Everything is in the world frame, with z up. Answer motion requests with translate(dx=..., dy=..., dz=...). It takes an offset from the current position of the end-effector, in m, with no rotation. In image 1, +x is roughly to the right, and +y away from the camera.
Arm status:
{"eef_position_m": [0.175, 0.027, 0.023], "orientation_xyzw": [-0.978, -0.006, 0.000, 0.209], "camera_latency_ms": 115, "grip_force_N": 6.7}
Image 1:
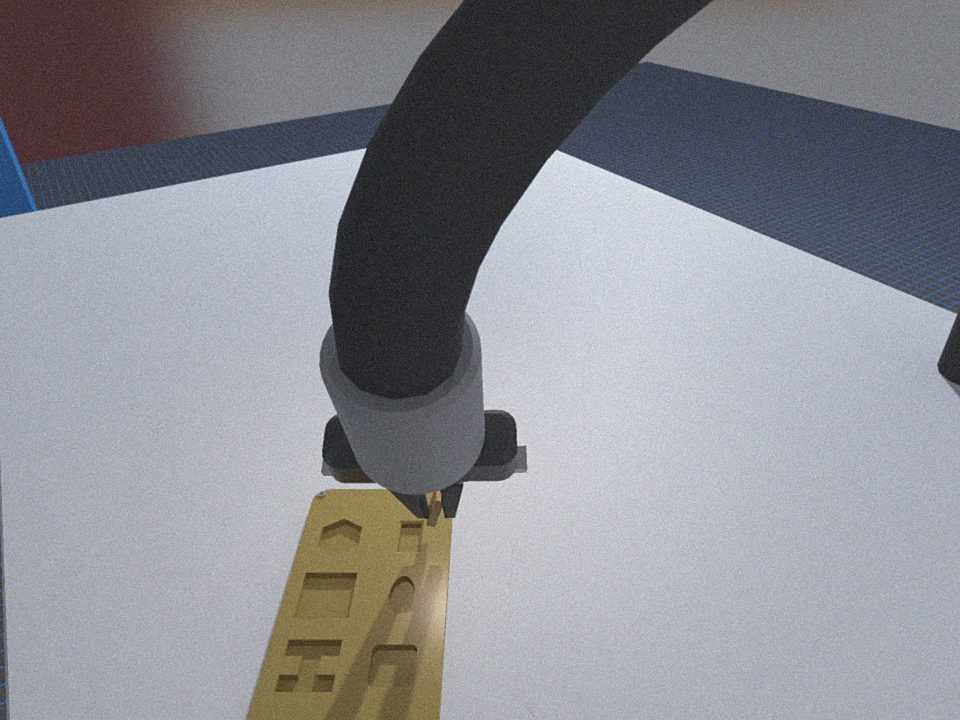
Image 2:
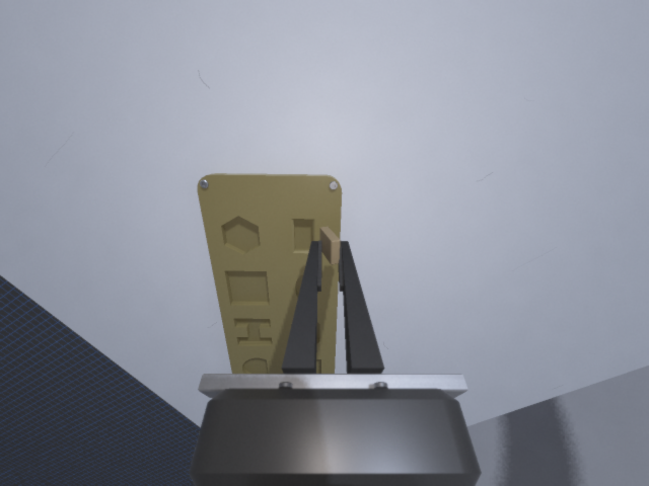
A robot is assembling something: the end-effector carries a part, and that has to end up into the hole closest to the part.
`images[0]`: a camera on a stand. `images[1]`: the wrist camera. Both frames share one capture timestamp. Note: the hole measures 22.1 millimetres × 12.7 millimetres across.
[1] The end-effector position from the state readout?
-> [0.175, 0.027, 0.023]

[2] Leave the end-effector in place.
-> translate(dx=0.000, dy=0.000, dz=0.000)

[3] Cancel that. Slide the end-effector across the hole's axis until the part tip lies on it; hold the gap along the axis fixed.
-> translate(dx=-0.013, dy=-0.004, dz=0.000)
